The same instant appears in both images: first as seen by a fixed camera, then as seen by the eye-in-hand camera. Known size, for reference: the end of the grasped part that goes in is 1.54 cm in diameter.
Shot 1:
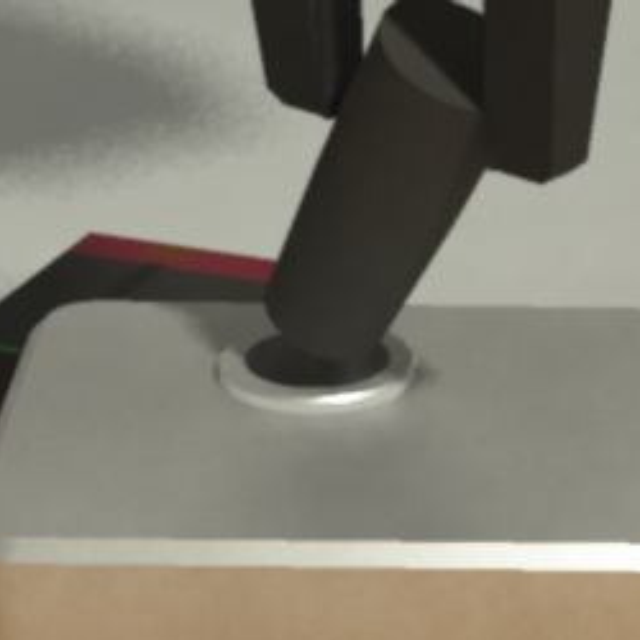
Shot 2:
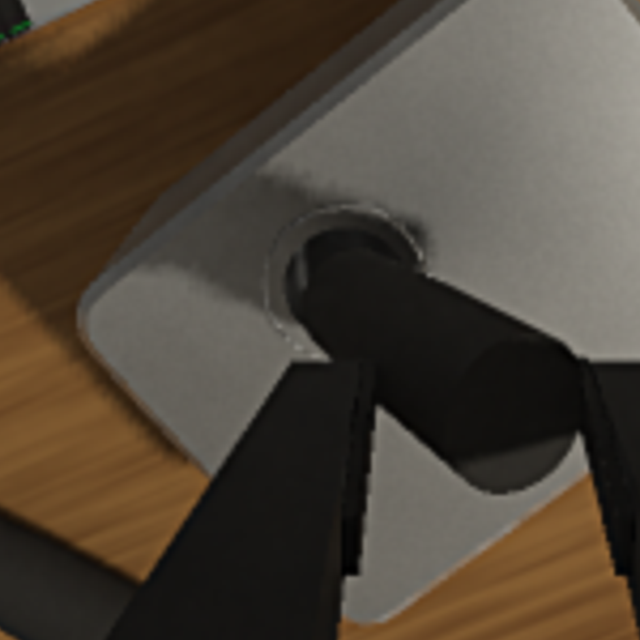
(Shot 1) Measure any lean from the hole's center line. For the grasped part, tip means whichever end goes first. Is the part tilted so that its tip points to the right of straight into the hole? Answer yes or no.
no
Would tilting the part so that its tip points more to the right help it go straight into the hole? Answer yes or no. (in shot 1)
yes
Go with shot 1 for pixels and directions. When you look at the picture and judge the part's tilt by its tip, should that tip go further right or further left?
The tip should go further right.
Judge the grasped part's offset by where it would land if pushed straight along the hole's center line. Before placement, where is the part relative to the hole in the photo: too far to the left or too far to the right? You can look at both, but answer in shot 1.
It's too far to the right.
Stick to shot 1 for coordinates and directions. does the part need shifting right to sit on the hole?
no
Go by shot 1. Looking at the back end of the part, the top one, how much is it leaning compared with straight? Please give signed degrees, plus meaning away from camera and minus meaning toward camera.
-20°
